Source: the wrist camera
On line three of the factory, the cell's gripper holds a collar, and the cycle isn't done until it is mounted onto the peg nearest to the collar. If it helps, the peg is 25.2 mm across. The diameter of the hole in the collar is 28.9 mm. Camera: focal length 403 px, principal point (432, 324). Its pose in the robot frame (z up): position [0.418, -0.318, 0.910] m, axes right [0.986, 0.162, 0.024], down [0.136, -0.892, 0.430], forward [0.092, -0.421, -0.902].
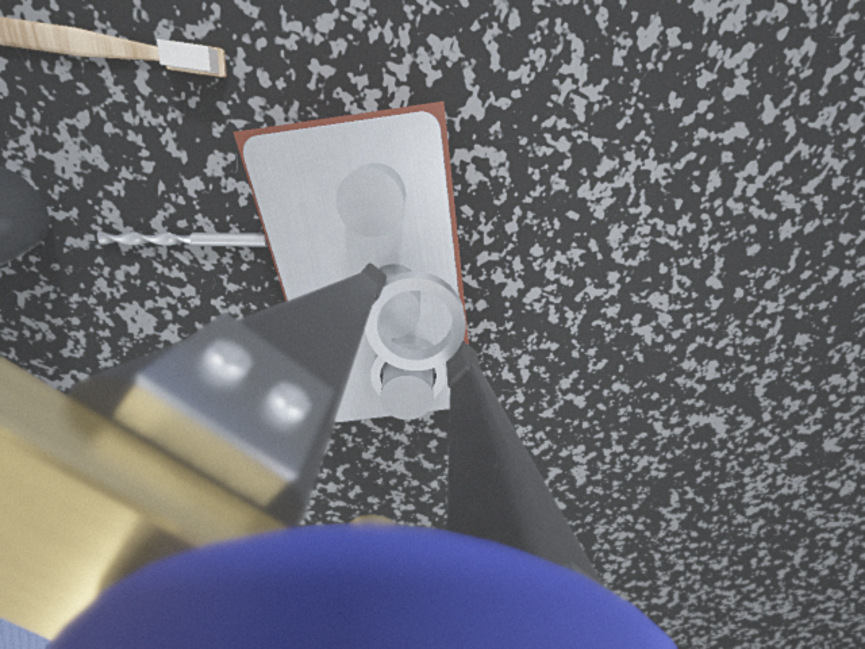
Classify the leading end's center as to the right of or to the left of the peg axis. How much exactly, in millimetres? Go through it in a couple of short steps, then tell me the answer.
Leading end at (416, 317), peg at (390, 311)
Gap along the axis ≈ 9.9 mm
Pushed straight on, it lands at (416, 308)
Its miss has a component of 25.3 px to the right
Scale that way ≈ 2.37 px/mm
Offset = 25.3 / 2.37 = 10.7 mm
Answer: Right, 10.7 mm
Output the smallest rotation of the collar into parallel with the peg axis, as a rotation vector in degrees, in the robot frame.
[2, 2, 0]
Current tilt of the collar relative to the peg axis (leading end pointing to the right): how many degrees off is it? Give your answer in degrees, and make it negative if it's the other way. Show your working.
Leading end at (416, 317)
10 mm back along its center line: (414, 327)
If it were straight, that would be at (415, 328)
The difference has a component of 1.1 px to the left
At about 2.65 px/mm, that's 1.1 / 2.65 = 0.4 mm
Its tail end leans asin(0.4 / 10) = 2° that way, so its leading end points to the right
Answer: 2
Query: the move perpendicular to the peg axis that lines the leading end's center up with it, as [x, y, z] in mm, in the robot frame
[-10.5, -3.5, 0.0]
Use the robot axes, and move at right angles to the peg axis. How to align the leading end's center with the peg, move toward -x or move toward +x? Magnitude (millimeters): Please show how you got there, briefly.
Move to the right ≈ -10.7 mm, along [1.00, 0.04, 0.00]
Move further from the camera ≈ 3.0 mm, along [0.04, -1.00, 0.00]
x: -10.7 × 1.0 + 3.0 × 0.04 = -10.6 mm
Answer: -x, 10.6 mm
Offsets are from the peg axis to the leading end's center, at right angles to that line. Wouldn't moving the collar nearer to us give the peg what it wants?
No
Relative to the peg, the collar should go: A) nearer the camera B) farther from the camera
B
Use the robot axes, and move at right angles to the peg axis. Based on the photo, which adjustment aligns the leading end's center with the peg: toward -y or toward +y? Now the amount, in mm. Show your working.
Move to the right ≈ -10.7 mm, along [1.00, 0.04, 0.00]
Move further from the camera ≈ 3.0 mm, along [0.04, -1.00, 0.00]
y: -10.7 × 0.04 + 3.0 × -1.0 = -3.4 mm
Answer: -y, 3.4 mm
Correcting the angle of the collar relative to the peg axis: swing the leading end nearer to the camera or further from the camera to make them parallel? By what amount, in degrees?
Nearer, 2°
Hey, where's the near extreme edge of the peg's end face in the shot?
(392, 284)
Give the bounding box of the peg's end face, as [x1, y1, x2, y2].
[360, 283, 420, 338]
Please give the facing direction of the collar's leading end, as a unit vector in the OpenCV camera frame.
[0.01, -0.39, 0.92]
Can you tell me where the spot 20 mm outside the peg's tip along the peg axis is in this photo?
(386, 333)
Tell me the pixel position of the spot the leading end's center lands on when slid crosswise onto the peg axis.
(388, 321)
